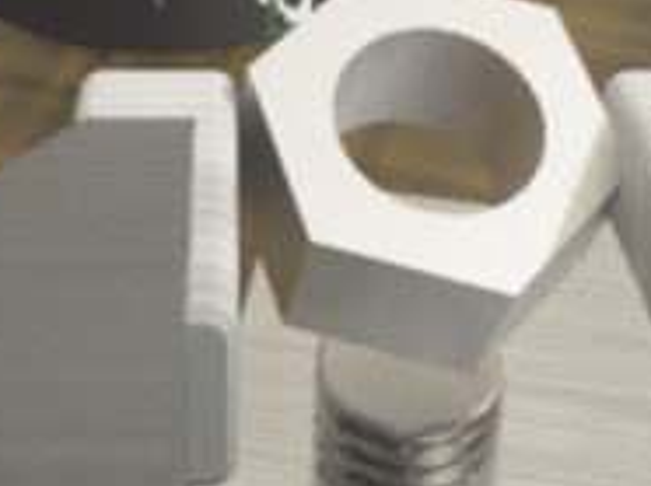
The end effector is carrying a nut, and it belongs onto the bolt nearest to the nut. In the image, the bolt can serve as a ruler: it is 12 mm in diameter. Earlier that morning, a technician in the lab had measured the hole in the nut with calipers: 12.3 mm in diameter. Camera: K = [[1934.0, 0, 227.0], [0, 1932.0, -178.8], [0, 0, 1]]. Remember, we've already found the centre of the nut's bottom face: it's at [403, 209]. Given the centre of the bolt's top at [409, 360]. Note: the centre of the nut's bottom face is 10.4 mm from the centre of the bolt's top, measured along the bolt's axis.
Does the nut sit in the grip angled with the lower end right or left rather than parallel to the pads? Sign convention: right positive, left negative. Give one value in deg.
-7
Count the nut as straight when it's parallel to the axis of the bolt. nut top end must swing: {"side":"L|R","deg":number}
{"side":"L","deg":10}
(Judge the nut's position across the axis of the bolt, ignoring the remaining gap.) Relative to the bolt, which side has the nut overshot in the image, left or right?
Left
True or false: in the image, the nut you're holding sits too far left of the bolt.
True
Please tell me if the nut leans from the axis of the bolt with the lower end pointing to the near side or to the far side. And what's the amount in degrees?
20 deg to the far side
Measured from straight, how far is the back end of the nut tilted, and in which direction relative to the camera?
20°, toward the camera
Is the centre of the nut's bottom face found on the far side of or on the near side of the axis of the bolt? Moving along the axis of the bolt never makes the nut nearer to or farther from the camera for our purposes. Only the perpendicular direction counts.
Far side
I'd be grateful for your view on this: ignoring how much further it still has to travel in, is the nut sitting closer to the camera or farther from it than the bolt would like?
farther
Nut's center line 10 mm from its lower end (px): [438, 120]
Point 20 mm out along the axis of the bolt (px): [425, 96]
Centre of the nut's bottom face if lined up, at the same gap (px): [417, 228]
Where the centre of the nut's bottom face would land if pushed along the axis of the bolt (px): [396, 339]
